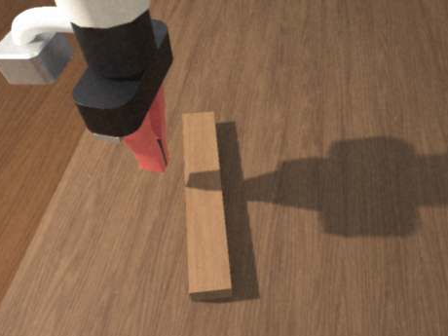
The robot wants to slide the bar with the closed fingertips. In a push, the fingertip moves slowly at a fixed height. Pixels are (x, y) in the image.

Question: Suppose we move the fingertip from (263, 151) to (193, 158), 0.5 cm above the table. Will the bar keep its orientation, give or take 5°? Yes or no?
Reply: No
